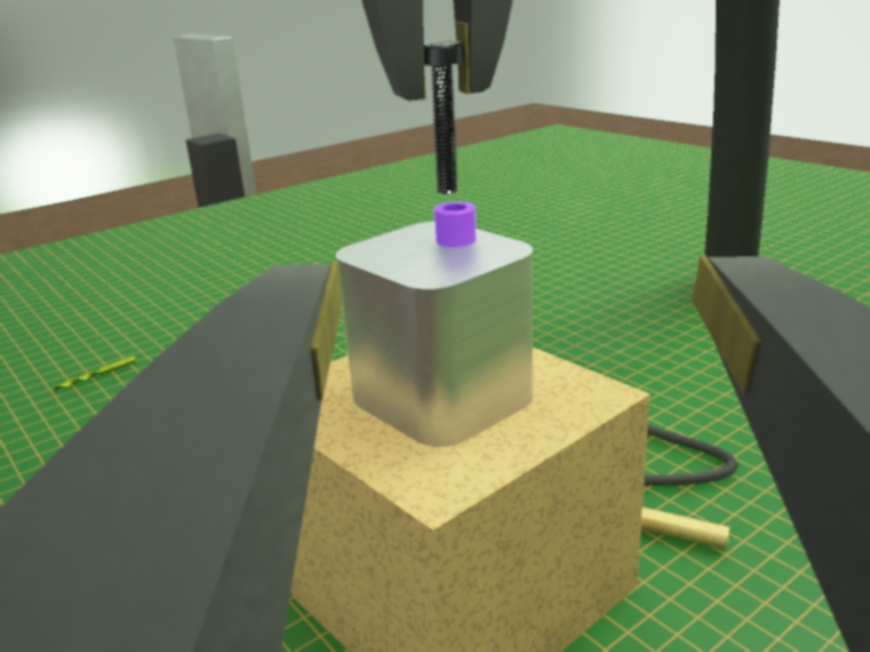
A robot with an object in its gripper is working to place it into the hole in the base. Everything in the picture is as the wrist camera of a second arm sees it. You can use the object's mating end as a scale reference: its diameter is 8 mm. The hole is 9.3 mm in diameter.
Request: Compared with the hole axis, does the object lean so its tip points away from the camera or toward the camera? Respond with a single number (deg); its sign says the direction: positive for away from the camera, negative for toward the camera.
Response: 1

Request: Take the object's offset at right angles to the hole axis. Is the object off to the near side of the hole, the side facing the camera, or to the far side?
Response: near

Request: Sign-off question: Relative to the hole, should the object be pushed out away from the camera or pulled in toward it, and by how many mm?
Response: Out away from the camera, 3.4 mm

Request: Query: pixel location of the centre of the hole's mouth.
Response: (454, 207)

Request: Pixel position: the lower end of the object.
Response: (447, 191)

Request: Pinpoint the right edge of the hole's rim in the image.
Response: (467, 206)

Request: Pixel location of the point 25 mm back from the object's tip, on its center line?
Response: (444, 121)

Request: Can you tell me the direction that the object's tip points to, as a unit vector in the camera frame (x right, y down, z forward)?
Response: [0.05, 0.90, 0.43]

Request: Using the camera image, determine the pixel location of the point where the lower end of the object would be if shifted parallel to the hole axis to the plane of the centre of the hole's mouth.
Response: (448, 210)
